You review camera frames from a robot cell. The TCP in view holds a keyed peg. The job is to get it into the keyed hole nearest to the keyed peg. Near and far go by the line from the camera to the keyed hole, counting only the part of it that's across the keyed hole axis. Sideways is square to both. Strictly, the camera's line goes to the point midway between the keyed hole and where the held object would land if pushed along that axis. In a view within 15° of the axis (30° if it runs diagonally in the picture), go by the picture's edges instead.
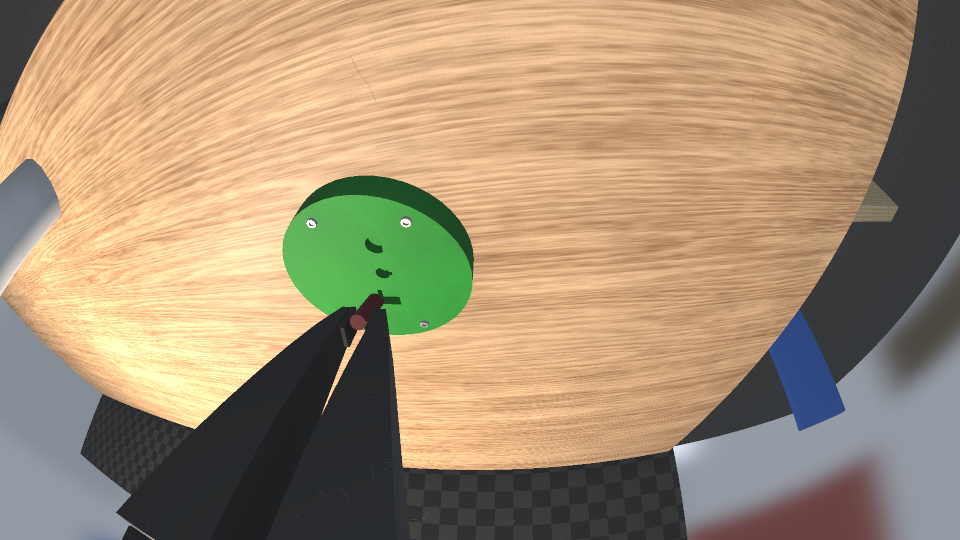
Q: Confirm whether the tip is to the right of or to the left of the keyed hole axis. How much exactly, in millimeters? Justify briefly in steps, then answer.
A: Tip at (375, 300), keyed hole at (382, 273)
Gap along the axis ≈ 17.6 mm
Pushed straight in, it lands at (382, 273)
Its miss has a component of 0.0 px to the left
Scale that way ≈ 1.98 px/mm
Offset = 0.0 / 1.98 = 0.0 mm
Answer: 0.0 mm

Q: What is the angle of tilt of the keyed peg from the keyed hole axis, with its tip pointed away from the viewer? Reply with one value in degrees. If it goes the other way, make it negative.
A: 26

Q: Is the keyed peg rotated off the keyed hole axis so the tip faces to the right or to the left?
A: Right

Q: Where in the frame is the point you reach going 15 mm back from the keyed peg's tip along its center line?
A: (364, 313)

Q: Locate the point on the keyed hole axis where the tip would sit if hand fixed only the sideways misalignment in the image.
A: (375, 300)
